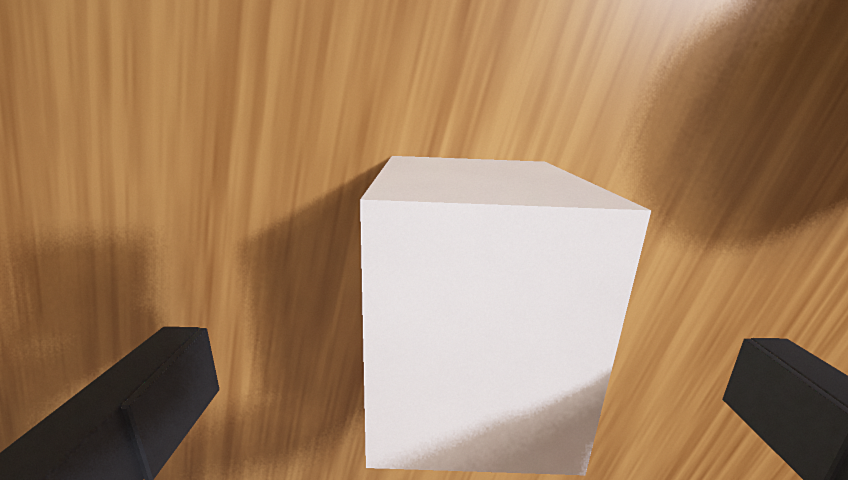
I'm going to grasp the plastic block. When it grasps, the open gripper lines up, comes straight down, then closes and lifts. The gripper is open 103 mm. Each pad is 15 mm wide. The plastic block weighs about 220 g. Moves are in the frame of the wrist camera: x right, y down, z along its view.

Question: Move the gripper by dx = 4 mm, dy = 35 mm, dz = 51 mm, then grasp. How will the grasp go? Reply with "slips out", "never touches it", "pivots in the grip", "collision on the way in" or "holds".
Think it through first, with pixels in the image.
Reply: Open fingertips: (310, 414) and (617, 420)
Their height above the table: 37 mm
Way in: clear.
Between the pads: nothing. They close 5 mm to the side of it.
Answer: never touches it
